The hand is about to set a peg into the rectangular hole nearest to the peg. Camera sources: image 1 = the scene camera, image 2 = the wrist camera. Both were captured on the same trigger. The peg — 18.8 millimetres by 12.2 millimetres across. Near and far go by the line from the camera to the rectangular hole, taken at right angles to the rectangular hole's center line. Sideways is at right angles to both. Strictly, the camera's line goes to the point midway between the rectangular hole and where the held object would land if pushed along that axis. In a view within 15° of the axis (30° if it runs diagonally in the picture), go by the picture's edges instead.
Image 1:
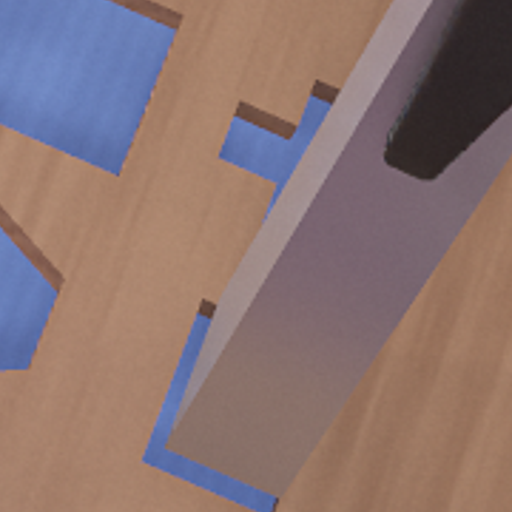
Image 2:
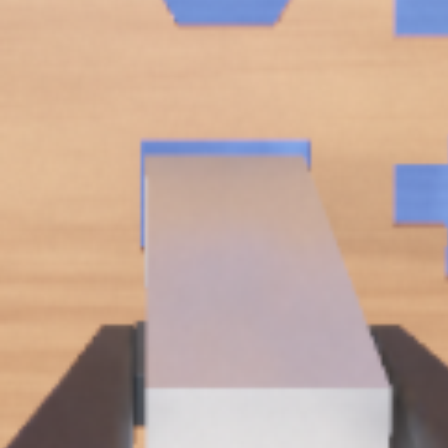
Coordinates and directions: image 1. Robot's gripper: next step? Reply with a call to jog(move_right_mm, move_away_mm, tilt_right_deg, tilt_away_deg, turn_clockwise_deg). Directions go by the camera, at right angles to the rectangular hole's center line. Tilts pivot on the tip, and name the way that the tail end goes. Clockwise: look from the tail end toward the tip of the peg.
jog(-0.5, 0.2, 0, 0, 0)
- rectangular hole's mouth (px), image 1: (237, 406)
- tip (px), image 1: (250, 396)
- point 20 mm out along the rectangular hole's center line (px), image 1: (301, 304)
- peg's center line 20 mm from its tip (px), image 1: (315, 292)
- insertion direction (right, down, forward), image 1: [-0.27, 0.47, 0.84]
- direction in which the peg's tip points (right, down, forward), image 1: [-0.27, 0.47, 0.84]
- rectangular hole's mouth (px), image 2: (225, 196)
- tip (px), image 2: (224, 206)
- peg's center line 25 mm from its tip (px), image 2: (233, 262)
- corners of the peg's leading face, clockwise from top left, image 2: (145, 155), (304, 155), (302, 256), (145, 256)
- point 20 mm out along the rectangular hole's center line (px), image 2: (232, 238)
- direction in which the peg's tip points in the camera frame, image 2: [0.00, -0.21, 0.98]
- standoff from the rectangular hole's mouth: 2.9 mm
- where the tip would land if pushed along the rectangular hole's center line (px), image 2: (223, 200)
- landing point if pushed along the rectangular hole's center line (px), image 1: (241, 411)
